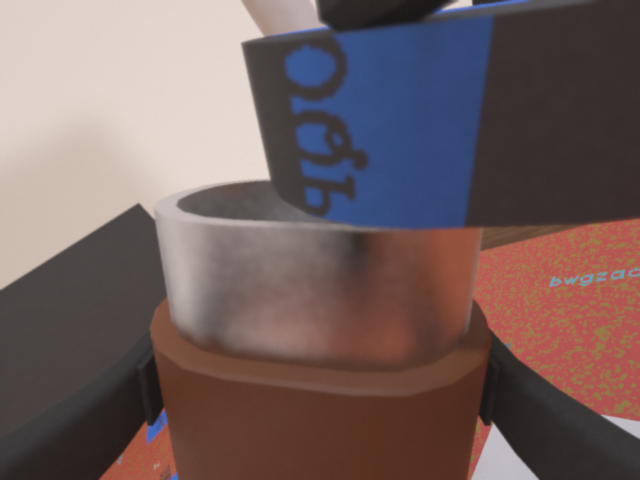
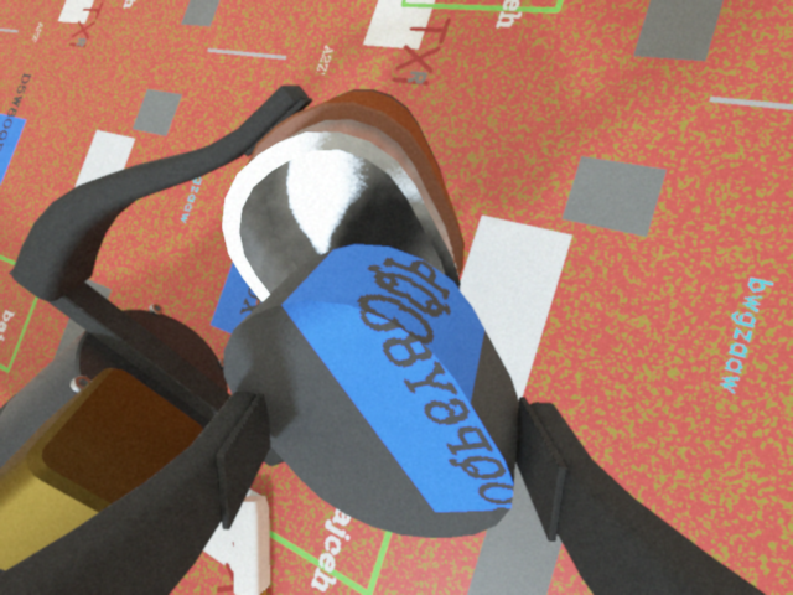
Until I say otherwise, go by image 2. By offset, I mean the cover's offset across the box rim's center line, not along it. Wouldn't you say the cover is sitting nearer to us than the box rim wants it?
No
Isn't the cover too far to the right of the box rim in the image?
Yes
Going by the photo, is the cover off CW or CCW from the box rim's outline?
It's off 2° CCW.
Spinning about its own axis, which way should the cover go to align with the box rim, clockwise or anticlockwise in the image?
It should go clockwise.
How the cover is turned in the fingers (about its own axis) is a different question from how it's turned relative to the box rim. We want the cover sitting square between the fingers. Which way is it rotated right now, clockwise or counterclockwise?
Right now it's rotated counterclockwise, by 33°.
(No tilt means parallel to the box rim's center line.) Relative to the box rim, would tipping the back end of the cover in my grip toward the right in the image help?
Yes
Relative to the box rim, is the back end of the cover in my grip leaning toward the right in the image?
No
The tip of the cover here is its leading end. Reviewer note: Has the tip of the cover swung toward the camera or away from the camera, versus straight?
The tip has swung 7° toward the camera.
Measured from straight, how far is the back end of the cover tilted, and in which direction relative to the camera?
7°, away from the camera
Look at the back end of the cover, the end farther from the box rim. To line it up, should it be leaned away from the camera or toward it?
Toward it
